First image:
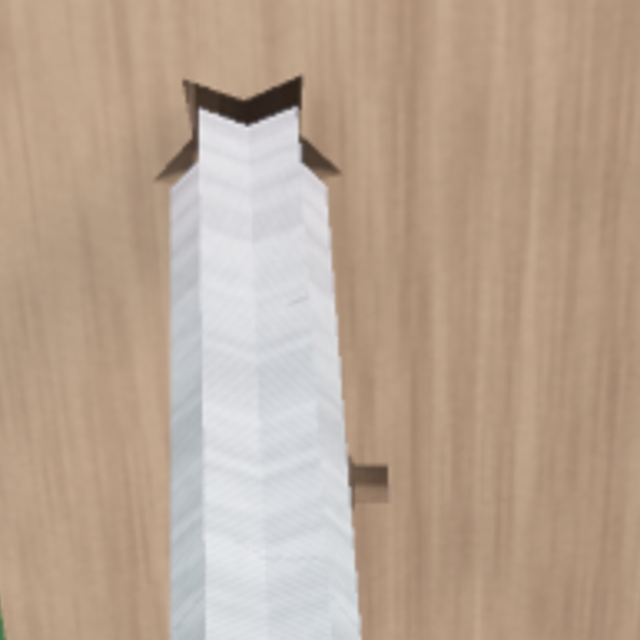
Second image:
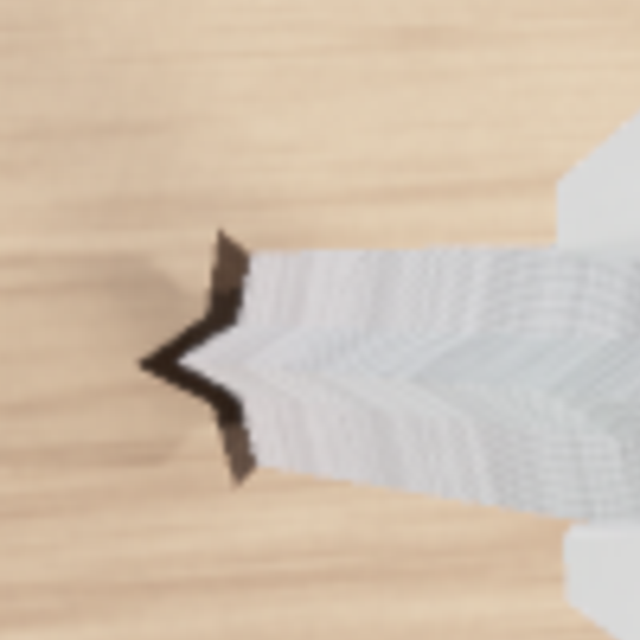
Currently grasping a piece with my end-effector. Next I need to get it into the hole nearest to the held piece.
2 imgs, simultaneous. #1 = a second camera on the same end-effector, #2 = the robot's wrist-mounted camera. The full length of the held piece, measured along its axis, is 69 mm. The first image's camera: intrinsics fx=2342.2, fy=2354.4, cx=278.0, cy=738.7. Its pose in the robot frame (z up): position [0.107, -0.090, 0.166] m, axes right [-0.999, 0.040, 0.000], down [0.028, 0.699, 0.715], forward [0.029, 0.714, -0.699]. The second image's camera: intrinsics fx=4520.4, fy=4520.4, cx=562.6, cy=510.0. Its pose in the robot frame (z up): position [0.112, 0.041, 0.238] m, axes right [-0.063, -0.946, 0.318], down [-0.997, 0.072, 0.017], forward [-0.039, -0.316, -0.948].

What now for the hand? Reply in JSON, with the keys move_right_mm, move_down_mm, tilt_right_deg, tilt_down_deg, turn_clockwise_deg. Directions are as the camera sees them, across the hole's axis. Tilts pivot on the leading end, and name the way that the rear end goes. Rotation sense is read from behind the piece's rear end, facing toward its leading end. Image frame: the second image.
{"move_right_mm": -0.3, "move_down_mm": -0.1, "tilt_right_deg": 2, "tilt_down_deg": -2, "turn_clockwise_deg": -2}
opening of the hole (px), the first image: [246, 150]
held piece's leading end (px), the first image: [248, 166]
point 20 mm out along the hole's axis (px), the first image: [243, 342]
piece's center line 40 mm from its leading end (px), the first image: [266, 625]
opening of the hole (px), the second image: [268, 356]
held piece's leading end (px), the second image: [288, 358]
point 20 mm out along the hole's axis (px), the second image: [391, 348]
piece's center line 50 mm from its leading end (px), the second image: [621, 382]
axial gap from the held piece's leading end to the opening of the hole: 2.3 mm
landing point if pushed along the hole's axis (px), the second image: [274, 358]
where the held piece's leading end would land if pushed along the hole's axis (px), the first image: [248, 145]
